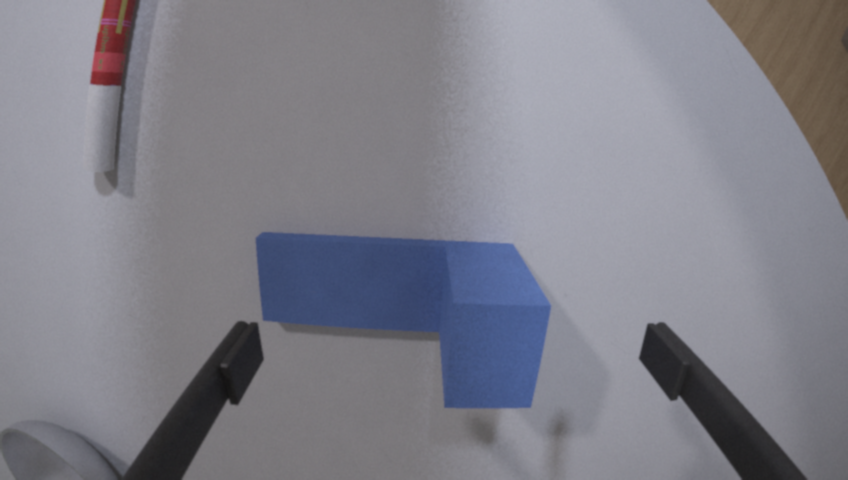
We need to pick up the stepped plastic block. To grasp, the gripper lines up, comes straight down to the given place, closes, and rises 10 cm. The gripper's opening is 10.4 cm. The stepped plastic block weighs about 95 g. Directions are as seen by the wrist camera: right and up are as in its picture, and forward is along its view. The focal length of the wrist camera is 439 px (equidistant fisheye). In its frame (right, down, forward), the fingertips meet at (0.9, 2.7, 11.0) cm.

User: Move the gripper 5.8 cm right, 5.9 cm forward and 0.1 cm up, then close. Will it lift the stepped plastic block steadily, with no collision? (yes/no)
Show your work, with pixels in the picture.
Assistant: Open fingertips: (461, 307) and (691, 302)
Their height above the table: 2.8 cm
Way in: a finger hits the stepped plastic block at (464, 369).
Answer: no

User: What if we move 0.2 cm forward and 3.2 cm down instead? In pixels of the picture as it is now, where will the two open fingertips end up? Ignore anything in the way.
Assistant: (273, 445) and (627, 441)
